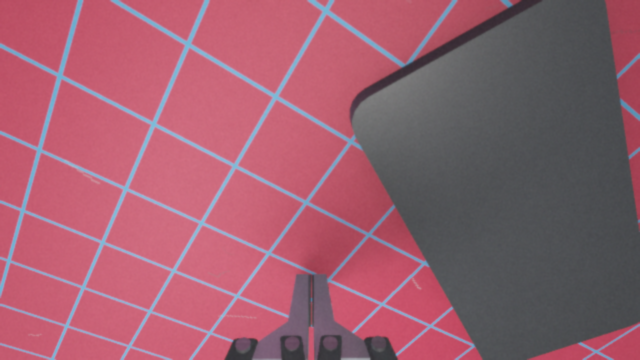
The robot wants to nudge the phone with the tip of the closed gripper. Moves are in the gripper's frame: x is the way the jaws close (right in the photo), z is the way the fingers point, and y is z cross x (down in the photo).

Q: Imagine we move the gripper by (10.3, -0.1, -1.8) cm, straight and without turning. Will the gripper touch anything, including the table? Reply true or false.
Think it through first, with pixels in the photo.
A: Path of the gripper's tip: (311, 285) to (594, 319)
Height above the table: 0.5 cm to 2.3 cm
Nothing is in the way.
Answer: false

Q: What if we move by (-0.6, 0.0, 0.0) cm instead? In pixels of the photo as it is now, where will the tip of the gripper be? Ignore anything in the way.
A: (295, 285)

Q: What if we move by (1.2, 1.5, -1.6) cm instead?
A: (342, 345)
